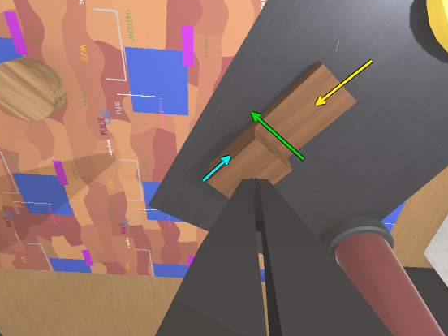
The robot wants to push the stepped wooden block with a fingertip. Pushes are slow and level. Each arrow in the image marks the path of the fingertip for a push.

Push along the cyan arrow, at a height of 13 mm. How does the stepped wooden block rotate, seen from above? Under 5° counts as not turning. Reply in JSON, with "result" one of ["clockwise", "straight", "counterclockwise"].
{"result": "clockwise"}
